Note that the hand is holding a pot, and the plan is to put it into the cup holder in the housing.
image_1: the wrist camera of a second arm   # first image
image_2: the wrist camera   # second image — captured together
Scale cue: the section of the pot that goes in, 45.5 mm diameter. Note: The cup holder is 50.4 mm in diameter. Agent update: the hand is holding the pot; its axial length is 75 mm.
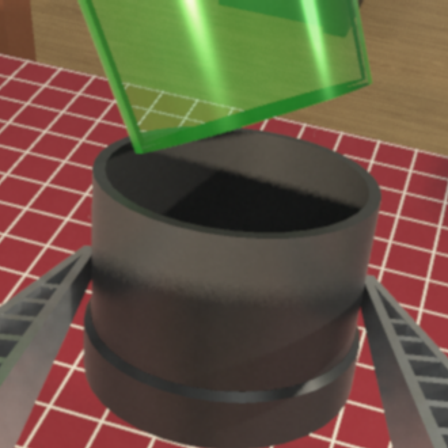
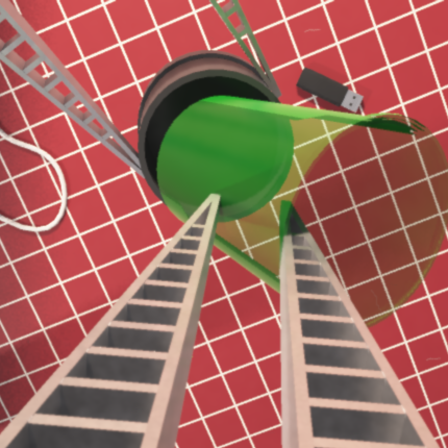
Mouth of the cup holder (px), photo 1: (238, 174)
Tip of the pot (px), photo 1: (253, 117)
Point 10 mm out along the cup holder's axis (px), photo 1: (243, 123)
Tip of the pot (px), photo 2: (218, 164)
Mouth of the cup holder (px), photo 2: (216, 149)
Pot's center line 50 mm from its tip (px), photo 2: (310, 202)
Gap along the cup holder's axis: 10.8 mm
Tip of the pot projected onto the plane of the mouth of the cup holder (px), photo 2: (216, 156)
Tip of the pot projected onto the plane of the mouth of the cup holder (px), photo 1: (247, 172)
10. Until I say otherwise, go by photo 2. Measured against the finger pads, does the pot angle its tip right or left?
Left
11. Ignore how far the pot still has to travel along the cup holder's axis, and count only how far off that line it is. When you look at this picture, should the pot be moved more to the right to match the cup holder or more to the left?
right
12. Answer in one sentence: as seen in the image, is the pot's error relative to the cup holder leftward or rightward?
Its error is leftward.
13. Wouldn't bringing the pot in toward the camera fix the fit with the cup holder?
Yes
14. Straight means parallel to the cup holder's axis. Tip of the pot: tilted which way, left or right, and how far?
26° to the left
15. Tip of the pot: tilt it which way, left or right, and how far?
26° to the right
